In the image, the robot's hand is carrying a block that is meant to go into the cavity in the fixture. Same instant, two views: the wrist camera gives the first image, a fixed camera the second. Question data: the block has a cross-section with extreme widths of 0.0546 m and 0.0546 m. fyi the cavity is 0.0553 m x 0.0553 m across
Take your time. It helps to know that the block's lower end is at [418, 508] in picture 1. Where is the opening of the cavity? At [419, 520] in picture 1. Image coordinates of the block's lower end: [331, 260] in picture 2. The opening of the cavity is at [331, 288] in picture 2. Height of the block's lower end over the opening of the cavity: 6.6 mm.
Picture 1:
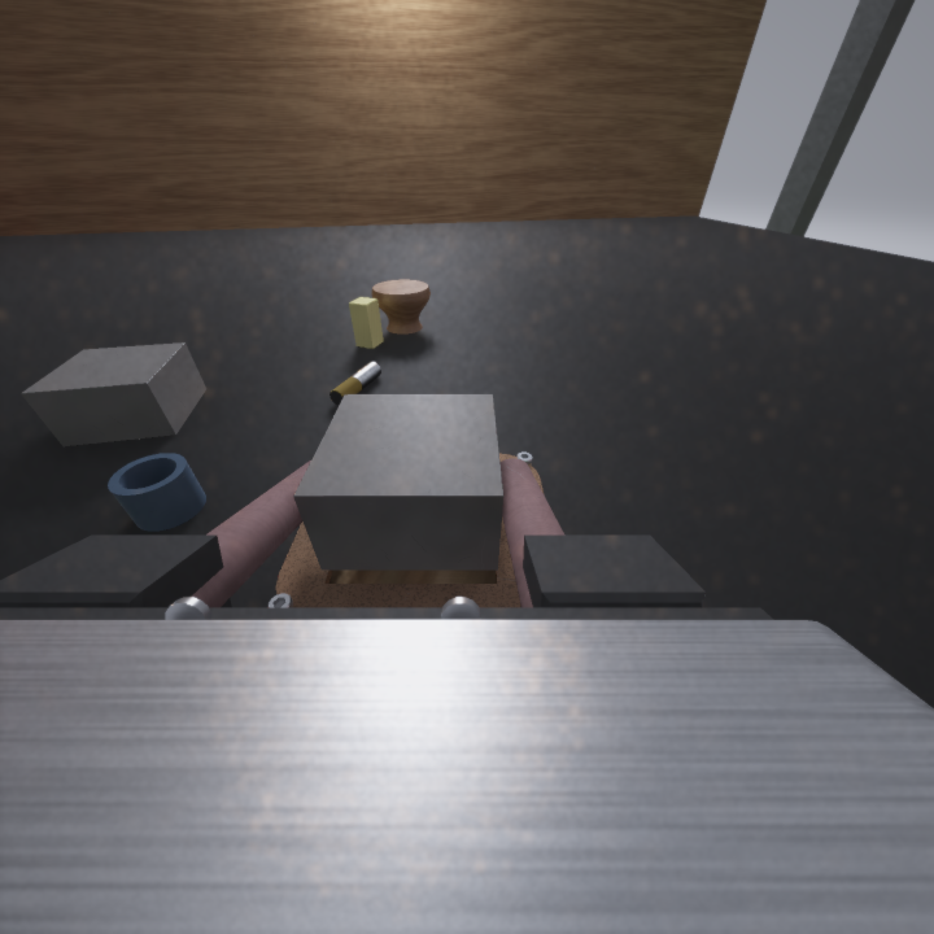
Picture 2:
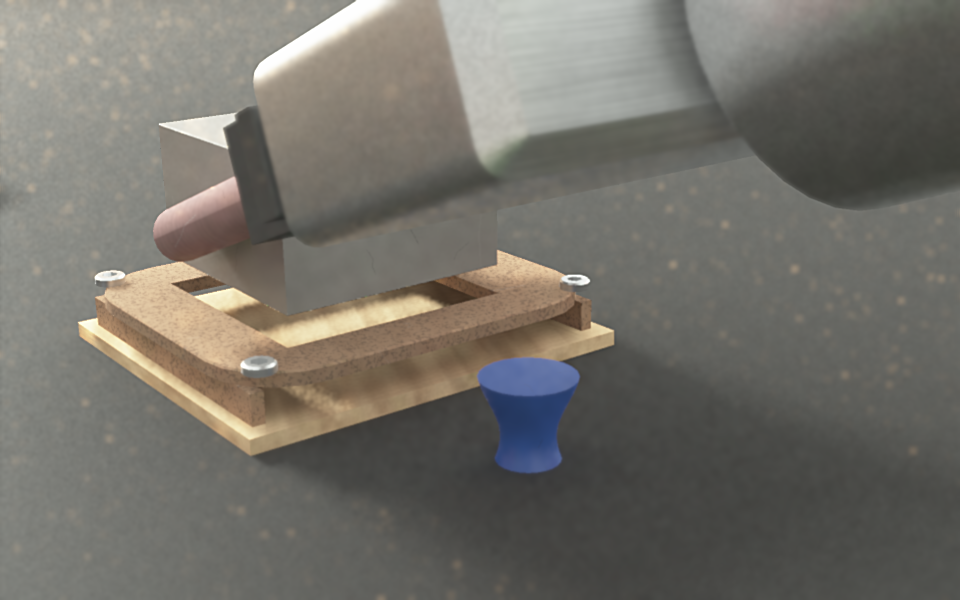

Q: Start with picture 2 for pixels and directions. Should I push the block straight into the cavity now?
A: Yes. It's lined up and straight, so slide it straight in.
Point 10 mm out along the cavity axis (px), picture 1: [416, 501]
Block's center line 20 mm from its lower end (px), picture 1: [413, 465]
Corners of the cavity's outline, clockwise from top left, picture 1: [360, 473], [489, 473], [497, 583], [324, 583]
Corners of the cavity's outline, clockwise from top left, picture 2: [170, 283], [366, 241], [498, 293], [287, 347]
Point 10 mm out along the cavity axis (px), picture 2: [329, 246]
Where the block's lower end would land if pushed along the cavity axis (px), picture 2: [332, 287]
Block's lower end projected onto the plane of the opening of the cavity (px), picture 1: [419, 520]

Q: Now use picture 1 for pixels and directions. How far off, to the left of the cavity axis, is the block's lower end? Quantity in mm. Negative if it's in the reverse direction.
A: -0.2
